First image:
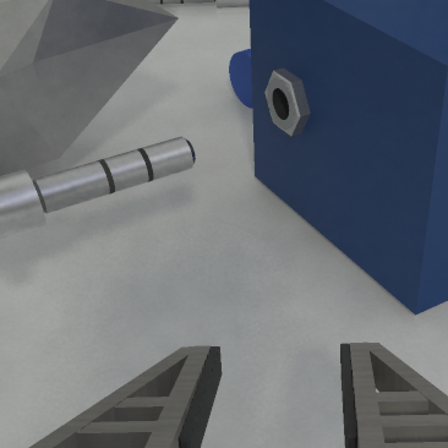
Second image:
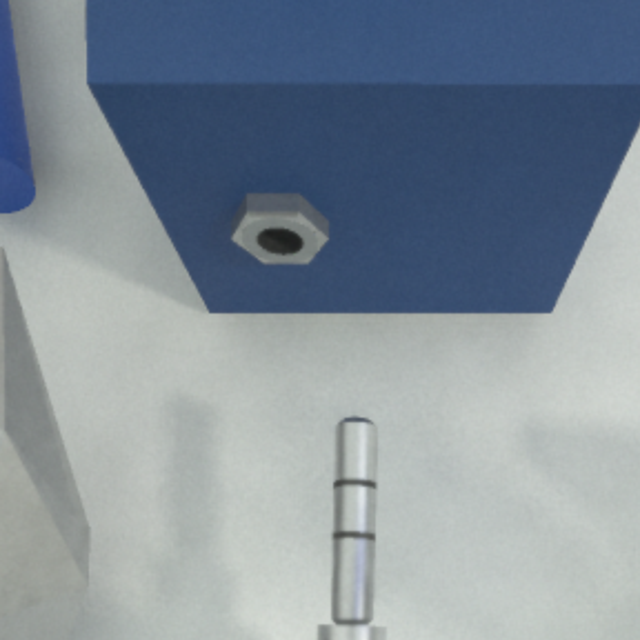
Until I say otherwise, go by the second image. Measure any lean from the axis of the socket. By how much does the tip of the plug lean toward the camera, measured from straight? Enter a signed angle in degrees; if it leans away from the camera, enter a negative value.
2°

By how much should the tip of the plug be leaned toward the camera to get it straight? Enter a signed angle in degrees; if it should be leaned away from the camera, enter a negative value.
-2°

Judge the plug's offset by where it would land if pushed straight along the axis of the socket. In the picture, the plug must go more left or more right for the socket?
More left

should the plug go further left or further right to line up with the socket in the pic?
further left

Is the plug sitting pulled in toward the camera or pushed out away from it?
Pulled in toward the camera, 3 mm.
